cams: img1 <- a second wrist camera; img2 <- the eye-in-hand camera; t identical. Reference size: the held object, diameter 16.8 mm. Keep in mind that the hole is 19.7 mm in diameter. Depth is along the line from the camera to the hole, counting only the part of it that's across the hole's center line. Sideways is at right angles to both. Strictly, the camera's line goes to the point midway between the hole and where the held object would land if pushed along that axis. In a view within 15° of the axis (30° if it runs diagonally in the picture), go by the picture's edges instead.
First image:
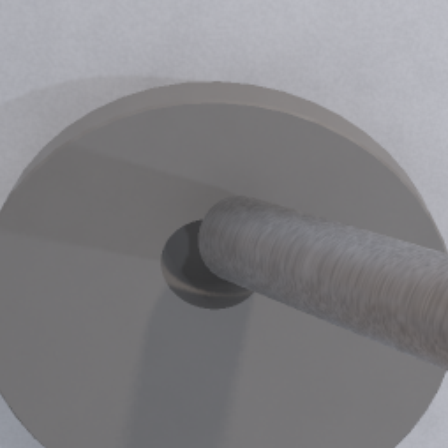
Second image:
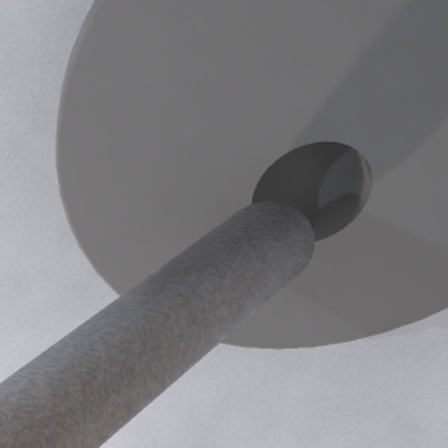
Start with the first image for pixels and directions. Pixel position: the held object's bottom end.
[240, 238]
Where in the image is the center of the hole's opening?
[213, 265]
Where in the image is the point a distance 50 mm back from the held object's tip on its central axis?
[392, 292]
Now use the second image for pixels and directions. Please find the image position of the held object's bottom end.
[265, 244]
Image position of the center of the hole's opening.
[310, 194]
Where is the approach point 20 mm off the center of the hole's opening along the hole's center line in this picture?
[333, 227]
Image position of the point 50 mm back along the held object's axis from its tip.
[140, 343]
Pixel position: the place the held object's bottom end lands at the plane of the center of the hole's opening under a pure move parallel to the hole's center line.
[259, 231]
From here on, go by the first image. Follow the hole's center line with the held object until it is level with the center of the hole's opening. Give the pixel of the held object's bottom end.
[239, 224]
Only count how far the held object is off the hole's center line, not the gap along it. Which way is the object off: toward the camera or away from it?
Toward the camera, 8.9 mm.
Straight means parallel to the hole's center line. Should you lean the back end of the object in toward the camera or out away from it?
away
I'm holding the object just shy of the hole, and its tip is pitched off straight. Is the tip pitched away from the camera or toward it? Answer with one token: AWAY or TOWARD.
AWAY
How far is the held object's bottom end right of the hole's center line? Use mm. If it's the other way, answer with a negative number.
5.0
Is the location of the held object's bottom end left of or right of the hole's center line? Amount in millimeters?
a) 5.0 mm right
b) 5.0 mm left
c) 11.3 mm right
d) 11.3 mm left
a
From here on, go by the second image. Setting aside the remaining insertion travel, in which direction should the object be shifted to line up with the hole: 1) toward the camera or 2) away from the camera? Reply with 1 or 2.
1
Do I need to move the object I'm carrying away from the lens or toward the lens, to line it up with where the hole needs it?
I need to move it toward the lens.
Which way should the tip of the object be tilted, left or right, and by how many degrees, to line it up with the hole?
Left, 24 degrees
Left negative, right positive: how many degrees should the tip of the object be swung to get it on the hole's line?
-24°
